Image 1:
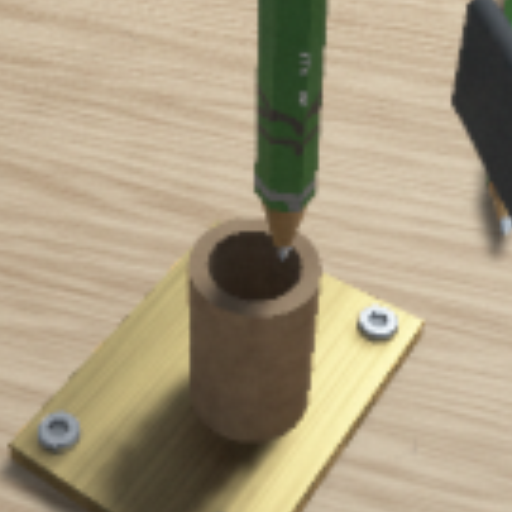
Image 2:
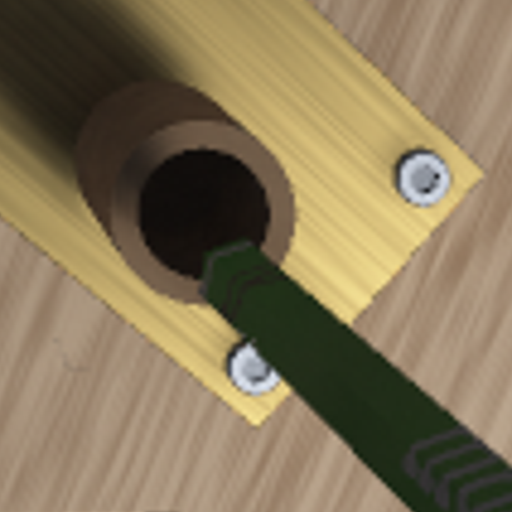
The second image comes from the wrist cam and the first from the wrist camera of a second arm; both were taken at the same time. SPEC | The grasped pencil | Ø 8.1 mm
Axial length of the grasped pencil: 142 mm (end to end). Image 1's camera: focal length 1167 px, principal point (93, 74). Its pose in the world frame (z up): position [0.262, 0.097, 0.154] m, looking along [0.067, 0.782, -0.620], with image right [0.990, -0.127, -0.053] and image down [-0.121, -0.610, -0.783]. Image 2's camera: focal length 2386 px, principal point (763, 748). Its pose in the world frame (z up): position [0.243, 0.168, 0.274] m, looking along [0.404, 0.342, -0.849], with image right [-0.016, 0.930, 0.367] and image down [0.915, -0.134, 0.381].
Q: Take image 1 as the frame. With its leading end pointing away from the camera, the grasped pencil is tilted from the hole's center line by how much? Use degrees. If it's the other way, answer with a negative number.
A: -2

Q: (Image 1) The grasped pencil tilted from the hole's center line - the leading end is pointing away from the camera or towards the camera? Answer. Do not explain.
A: towards

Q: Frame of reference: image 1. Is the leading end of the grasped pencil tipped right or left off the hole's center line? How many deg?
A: right, 1°

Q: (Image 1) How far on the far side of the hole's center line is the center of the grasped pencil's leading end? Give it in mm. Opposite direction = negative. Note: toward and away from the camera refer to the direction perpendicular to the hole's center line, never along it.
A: 2

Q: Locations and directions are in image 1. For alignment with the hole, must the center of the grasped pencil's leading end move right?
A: no
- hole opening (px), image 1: (254, 265)
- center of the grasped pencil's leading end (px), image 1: (282, 258)
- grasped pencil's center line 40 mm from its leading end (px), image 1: (292, 17)
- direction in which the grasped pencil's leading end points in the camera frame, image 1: [0.07, 0.80, 0.59]
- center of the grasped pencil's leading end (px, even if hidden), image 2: (212, 255)
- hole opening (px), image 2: (204, 214)
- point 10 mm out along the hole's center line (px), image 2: (221, 234)
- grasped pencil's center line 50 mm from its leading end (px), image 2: (338, 373)
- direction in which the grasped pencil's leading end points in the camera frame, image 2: [-0.40, -0.37, 0.84]
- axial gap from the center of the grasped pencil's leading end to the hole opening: 0 mm
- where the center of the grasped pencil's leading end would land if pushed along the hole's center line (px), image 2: (211, 254)
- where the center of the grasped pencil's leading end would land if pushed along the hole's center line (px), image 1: (282, 259)

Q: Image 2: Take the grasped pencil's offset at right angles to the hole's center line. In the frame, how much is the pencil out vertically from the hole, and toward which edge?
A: 4 mm, toward the bottom edge

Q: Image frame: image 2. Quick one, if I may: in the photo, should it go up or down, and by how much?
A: Up, 4 mm
